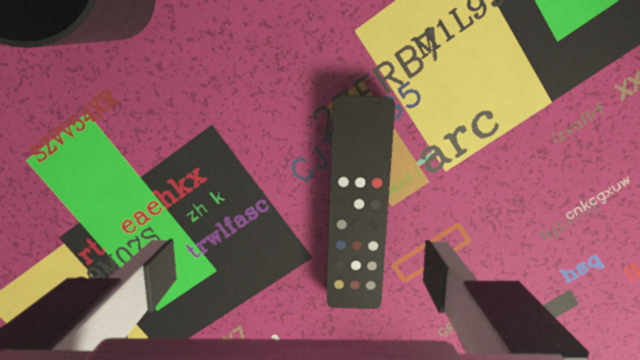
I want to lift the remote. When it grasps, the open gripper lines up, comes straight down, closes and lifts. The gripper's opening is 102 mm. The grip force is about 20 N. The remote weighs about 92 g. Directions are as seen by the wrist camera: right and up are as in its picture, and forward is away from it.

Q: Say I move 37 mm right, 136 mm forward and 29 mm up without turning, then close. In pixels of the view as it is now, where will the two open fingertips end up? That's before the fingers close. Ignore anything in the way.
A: (289, 185) and (426, 185)

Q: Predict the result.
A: It's held firmly, and lifts cleanly.

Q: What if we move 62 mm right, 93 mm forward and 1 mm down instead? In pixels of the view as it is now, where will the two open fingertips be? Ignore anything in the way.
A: (323, 233) and (483, 234)

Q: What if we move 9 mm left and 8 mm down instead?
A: (155, 277) and (402, 279)
